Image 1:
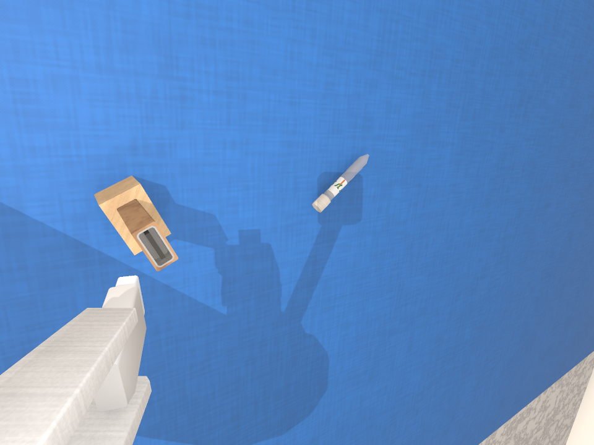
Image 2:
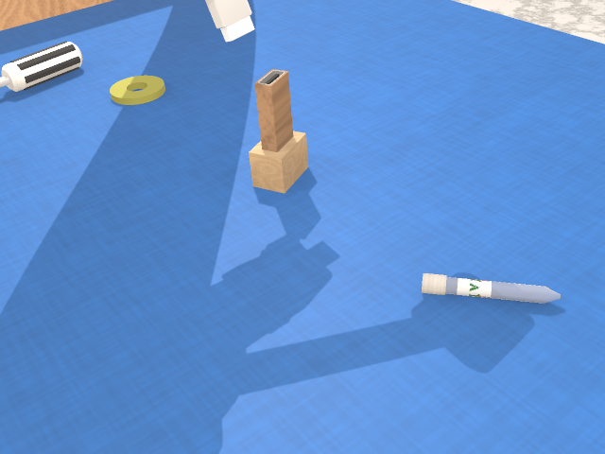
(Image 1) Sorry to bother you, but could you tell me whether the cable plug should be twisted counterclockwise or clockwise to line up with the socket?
Counterclockwise

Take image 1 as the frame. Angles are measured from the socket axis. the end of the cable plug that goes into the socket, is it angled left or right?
right

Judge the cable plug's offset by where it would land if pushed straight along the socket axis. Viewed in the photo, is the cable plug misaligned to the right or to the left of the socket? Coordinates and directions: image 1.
Left

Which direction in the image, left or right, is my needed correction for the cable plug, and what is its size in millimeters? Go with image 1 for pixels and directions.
Right, 17.7 mm

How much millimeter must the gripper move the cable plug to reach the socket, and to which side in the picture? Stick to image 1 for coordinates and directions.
17.7 mm to the right

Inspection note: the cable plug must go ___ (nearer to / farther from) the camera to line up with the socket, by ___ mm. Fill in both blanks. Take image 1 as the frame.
Nearer to, 3.4 mm
